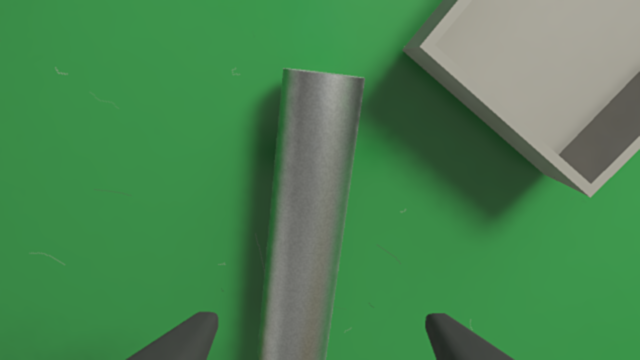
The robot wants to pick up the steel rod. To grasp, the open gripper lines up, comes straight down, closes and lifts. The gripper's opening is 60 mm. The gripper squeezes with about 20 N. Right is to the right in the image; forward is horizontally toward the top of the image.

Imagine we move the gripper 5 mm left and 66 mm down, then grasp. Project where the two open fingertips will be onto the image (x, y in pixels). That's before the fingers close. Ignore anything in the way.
(242, 235) and (379, 235)

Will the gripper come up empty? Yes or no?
Yes
